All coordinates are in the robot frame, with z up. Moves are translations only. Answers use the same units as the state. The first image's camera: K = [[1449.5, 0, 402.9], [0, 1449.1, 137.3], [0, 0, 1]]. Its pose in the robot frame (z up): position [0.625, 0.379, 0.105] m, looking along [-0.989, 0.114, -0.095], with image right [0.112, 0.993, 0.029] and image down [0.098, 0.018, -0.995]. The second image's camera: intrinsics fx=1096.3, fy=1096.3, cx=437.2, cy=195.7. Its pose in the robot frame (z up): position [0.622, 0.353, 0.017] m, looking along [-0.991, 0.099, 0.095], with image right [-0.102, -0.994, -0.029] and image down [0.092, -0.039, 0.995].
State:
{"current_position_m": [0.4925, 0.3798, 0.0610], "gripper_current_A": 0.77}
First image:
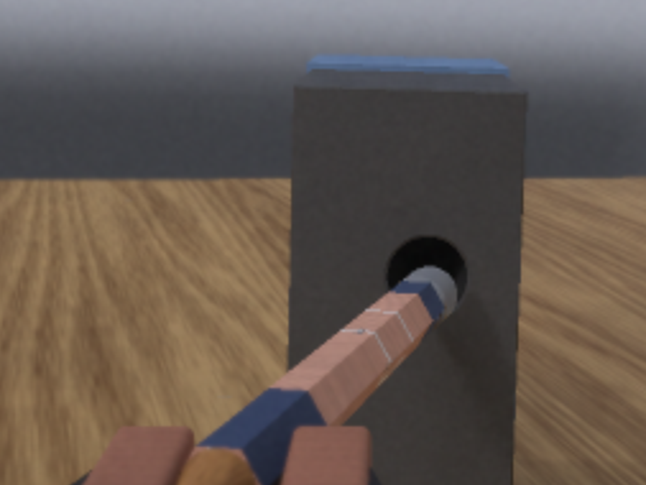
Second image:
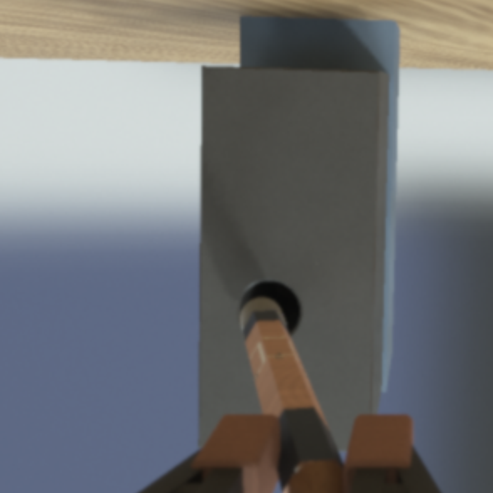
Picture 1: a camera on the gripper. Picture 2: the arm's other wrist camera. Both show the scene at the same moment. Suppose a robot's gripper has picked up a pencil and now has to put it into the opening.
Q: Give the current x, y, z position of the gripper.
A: [0.4925, 0.3798, 0.0610]
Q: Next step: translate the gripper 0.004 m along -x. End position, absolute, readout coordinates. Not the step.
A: [0.4885, 0.3798, 0.0610]
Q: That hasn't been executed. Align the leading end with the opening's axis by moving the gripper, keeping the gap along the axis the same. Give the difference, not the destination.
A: [0.0000, -0.0004, 0.0006]
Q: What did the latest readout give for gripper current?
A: 0.77 A
